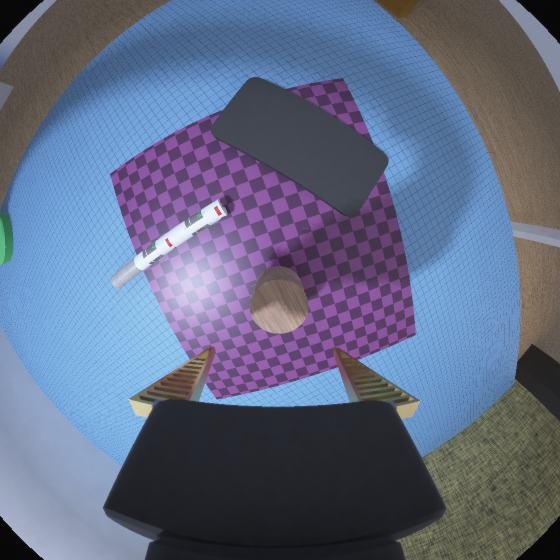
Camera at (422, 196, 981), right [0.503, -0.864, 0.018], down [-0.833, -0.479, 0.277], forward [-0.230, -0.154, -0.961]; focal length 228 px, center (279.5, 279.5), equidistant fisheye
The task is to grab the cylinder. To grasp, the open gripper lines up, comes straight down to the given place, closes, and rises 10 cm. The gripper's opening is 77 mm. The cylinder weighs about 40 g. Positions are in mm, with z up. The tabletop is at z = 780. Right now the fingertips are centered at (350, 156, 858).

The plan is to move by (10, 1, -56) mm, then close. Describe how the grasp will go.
It's held firmly, and lifts cleanly.

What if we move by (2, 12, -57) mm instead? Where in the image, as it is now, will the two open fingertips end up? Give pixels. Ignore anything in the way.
(219, 304) and (308, 305)

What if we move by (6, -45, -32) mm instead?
(279, 346) and (370, 343)

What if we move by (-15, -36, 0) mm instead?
(254, 385) and (359, 382)

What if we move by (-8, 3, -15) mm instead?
(212, 344) and (319, 346)
